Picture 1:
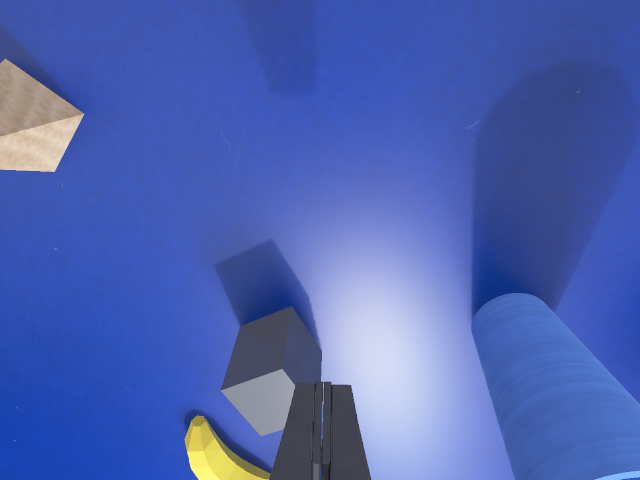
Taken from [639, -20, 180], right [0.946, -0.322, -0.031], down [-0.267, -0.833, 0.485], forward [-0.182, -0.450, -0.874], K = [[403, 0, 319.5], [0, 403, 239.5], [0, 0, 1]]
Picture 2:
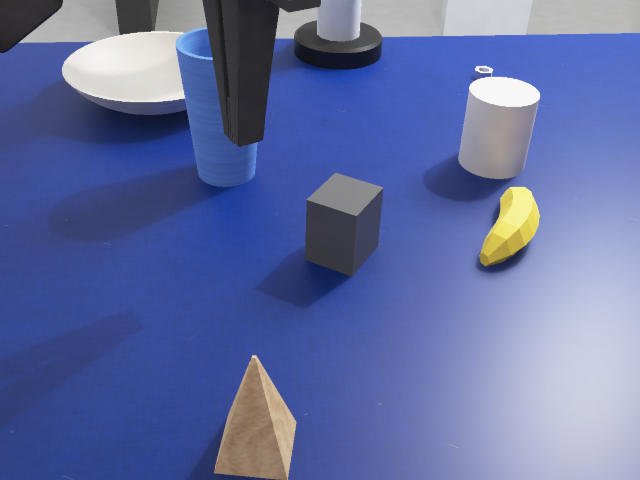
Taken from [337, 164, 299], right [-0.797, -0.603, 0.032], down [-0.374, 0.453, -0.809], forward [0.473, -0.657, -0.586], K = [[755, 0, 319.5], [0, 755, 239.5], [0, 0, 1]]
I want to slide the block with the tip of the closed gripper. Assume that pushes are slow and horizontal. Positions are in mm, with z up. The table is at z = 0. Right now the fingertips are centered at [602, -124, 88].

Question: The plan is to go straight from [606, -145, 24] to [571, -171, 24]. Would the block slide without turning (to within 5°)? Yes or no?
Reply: No
